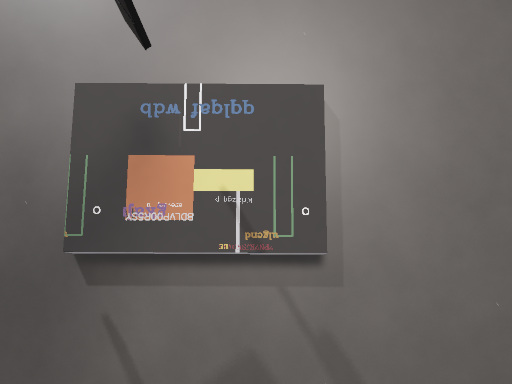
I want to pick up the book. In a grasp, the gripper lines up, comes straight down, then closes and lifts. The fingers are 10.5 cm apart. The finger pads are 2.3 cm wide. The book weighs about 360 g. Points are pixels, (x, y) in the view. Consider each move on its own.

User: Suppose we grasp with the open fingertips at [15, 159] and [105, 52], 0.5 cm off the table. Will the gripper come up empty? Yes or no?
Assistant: Yes

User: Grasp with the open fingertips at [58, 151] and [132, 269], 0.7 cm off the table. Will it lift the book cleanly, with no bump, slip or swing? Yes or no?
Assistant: No
